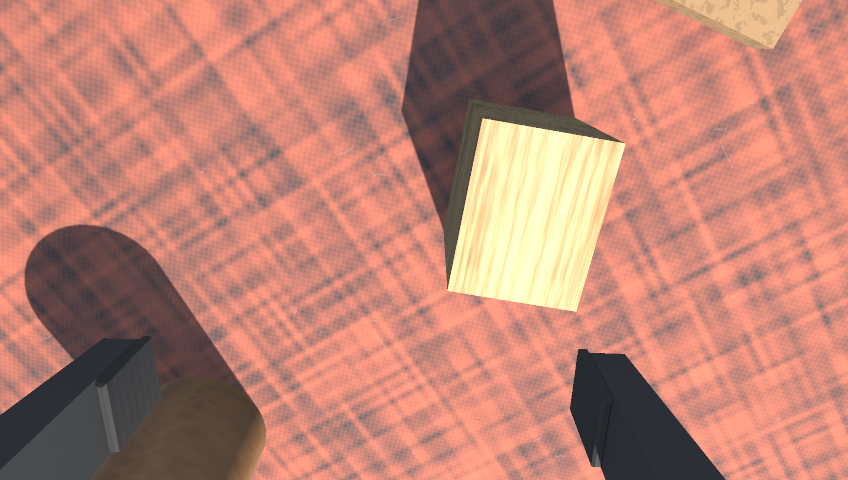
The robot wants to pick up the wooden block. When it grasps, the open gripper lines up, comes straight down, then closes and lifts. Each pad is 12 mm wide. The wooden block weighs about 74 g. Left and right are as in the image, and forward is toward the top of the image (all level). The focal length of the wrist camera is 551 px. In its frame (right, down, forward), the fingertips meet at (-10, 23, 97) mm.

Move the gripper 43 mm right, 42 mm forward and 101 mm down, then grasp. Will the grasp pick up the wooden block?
No.
